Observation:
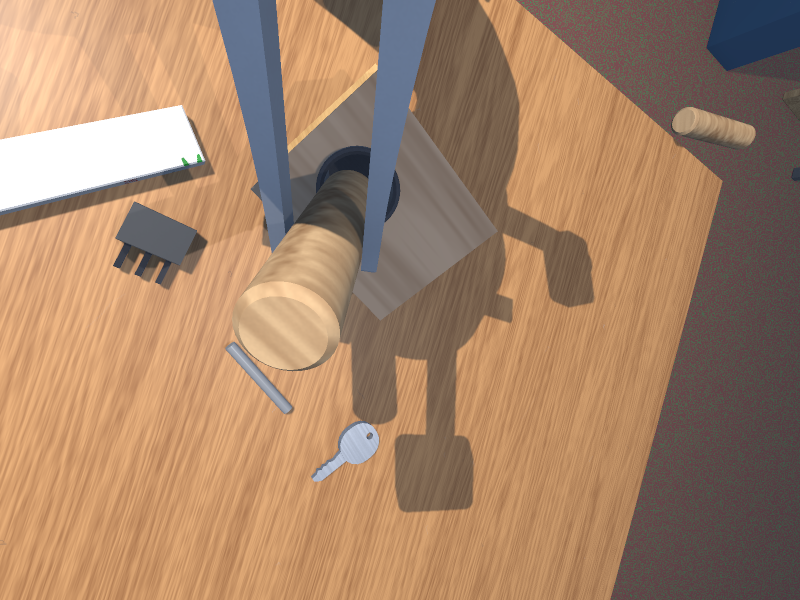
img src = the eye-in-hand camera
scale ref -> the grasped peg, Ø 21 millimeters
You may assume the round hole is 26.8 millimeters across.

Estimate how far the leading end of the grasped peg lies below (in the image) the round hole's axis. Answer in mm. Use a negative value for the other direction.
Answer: 1.5
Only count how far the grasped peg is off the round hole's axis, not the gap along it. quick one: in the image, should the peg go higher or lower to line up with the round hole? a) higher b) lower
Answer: a
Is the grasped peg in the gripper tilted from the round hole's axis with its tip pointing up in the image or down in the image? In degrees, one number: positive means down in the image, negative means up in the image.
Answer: -3
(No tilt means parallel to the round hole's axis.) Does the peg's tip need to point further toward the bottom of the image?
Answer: Yes
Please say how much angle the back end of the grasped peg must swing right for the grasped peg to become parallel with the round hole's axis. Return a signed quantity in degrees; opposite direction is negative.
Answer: 7
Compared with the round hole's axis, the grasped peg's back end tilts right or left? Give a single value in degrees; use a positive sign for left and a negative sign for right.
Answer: 7
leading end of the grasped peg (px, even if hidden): [349, 196]
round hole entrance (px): [358, 191]
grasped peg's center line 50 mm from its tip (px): [324, 248]
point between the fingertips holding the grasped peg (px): [327, 257]
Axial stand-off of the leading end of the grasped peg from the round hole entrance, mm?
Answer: Can't tell exactly from nearly end-on: probably 0 to 9 mm. A side view would settle it.
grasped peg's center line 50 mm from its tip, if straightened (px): [347, 239]
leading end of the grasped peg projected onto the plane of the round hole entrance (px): [349, 195]
